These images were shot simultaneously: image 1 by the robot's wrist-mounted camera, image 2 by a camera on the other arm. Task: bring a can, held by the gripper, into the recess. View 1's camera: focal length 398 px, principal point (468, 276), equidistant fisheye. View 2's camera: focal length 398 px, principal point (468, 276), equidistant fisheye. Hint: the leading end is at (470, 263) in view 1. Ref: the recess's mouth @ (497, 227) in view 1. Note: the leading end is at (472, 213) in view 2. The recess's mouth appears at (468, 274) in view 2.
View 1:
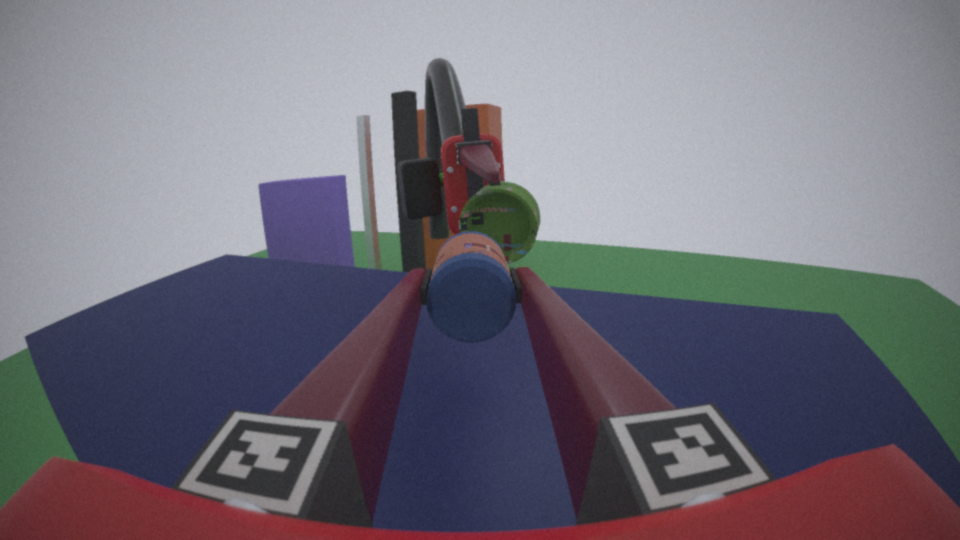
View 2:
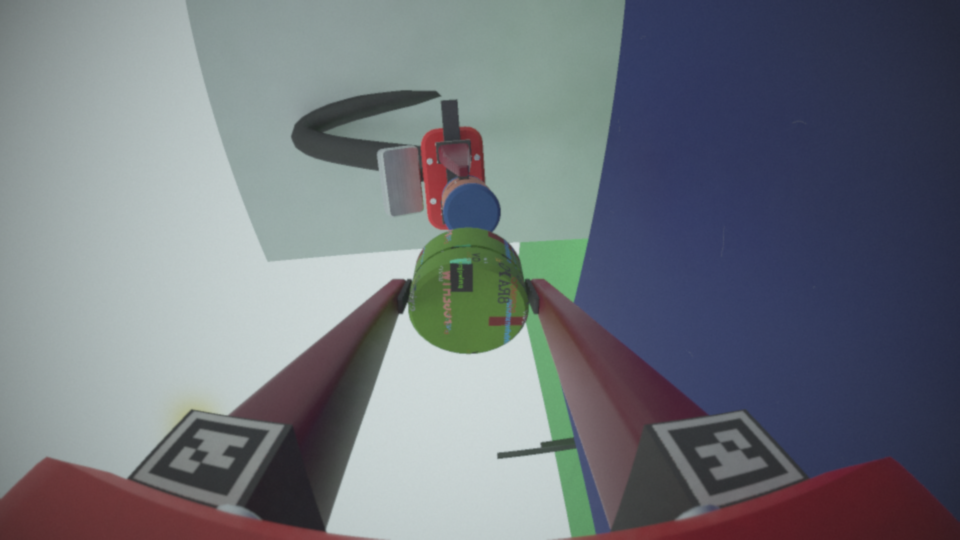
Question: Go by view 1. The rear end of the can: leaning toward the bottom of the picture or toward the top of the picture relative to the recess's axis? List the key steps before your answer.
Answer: Leading end at (470, 263)
30 mm back along its center line: (471, 287)
If it were straight, that would be at (450, 294)
The difference has a component of 7.9 px toward the top of the picture
At about 2.58 px/mm, that's 7.9 / 2.58 = 3.1 mm
Its rear end leans asin(3.1 / 30) = 6° that way, so its leading end points toward the bottom of the picture
Final answer: Up
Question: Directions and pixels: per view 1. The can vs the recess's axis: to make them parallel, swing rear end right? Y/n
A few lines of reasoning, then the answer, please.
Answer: Leading end at (470, 263)
30 mm back along its center line: (471, 287)
If it were straight, that would be at (450, 294)
The difference has a component of 20.1 px right
At about 2.78 px/mm, that's 20.1 / 2.78 = 7.2 mm
Its rear end leans asin(7.2 / 30) = 14° that way, so its leading end points left
Final answer: No
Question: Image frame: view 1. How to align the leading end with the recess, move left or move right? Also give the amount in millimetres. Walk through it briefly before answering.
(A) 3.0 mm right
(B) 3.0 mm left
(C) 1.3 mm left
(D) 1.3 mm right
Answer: Leading end at (470, 263), recess at (497, 227)
Gap along the axis ≈ 46.9 mm
Pushed straight in, it lands at (491, 231)
Its miss has a component of 5.6 px left
Scale that way ≈ 1.88 px/mm
Offset = 5.6 / 1.88 = 3.0 mm
Final answer: A
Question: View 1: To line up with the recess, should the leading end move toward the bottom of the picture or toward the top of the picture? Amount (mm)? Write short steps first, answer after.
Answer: Leading end at (470, 263), recess at (497, 227)
Gap along the axis ≈ 46.9 mm
Pushed straight in, it lands at (491, 231)
Its miss has a component of 4.4 px toward the bottom of the picture
Scale that way ≈ 1.82 px/mm
Offset = 4.4 / 1.82 = 2.4 mm
Final answer: 2.4 mm up
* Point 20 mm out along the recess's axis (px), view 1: (490, 239)
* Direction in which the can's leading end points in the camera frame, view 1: [0.00, -0.30, 0.95]
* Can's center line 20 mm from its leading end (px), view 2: (469, 206)
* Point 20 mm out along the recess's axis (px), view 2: (468, 247)
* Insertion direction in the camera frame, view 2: [0.00, 0.58, -0.82]
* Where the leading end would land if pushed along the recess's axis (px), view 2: (473, 267)
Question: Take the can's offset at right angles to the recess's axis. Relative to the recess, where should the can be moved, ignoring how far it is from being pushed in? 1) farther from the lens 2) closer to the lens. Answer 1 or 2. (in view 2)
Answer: 1
